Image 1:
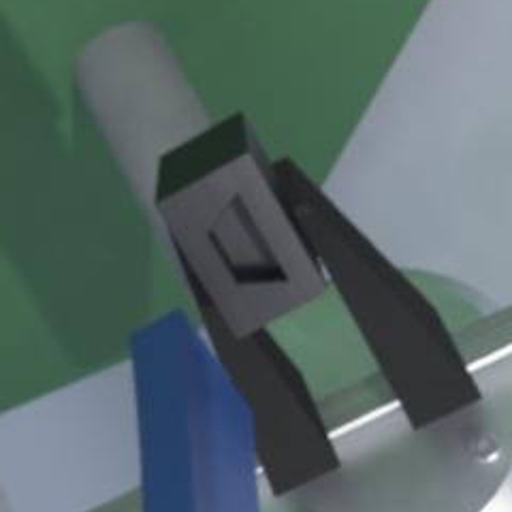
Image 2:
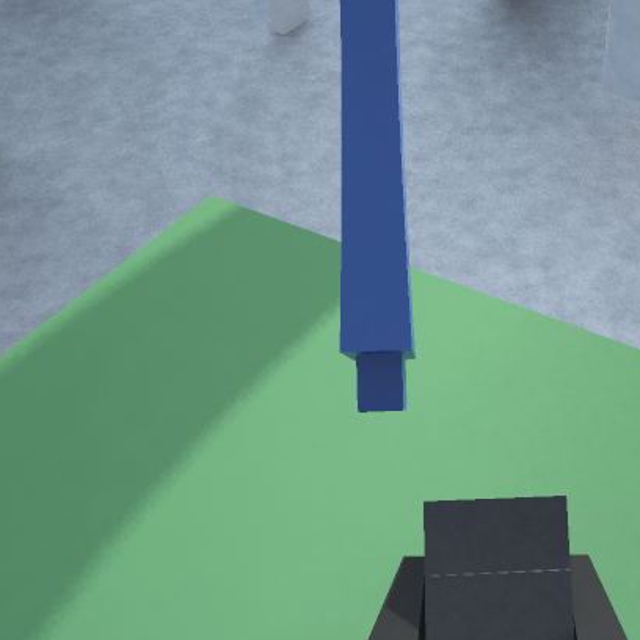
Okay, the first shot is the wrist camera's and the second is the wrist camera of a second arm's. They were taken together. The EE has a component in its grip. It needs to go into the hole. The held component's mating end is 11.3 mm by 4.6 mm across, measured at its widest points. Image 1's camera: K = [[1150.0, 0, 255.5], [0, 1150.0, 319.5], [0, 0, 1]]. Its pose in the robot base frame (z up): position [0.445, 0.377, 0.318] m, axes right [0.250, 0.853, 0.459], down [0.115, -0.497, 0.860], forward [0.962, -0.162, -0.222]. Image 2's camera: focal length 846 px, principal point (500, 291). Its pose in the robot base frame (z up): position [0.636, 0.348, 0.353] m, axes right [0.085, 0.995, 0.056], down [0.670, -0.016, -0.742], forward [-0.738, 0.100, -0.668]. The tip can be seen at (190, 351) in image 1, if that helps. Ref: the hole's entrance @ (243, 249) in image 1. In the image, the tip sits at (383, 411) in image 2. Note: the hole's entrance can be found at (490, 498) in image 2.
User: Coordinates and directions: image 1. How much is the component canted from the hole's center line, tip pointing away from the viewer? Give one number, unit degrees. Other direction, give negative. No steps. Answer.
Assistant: -6
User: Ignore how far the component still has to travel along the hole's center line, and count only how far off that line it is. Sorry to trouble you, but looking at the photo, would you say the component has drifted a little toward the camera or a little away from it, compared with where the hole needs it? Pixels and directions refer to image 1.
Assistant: away
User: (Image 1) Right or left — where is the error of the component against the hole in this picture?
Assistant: Left
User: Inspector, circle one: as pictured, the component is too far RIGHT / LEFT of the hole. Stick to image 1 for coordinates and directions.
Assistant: Left
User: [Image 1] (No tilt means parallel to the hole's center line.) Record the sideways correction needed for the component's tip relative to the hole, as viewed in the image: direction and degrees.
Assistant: Right, 2°
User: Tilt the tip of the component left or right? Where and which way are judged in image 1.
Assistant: Right
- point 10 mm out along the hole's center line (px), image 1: (246, 276)
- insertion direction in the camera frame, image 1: [-0.05, -0.38, 0.92]
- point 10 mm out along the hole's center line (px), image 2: (486, 404)
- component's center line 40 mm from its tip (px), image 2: (372, 38)
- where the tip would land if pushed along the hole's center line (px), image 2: (383, 503)
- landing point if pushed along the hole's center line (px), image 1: (190, 322)
